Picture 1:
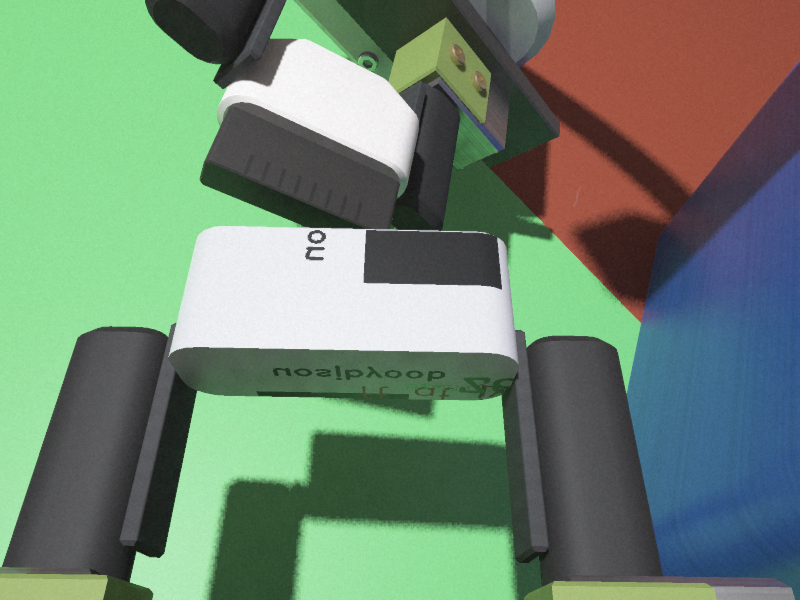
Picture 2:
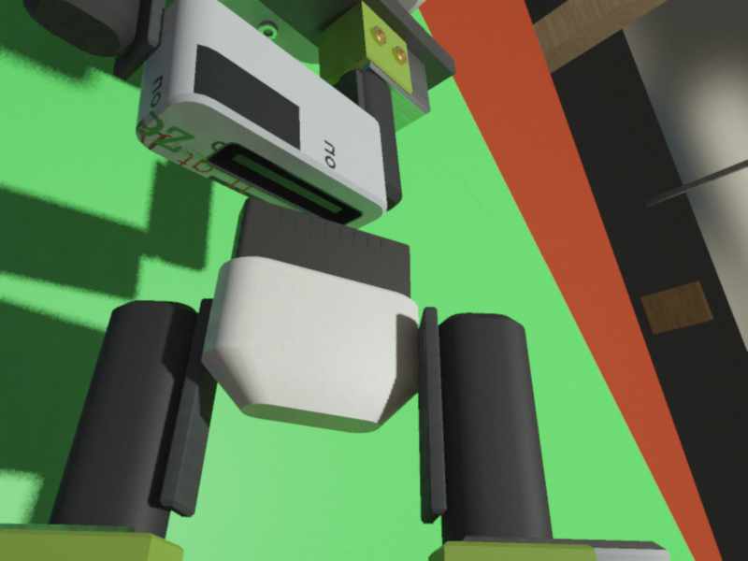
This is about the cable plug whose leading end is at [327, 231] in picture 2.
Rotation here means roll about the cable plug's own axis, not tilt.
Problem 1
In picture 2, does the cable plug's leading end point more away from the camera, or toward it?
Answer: Away

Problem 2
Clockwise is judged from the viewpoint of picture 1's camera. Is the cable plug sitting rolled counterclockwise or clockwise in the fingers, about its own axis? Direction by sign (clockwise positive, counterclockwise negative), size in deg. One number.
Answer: -23.4

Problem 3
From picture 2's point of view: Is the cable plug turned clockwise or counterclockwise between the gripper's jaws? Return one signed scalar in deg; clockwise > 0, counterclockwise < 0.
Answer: 23.4

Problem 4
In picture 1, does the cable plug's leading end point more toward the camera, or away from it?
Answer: Toward
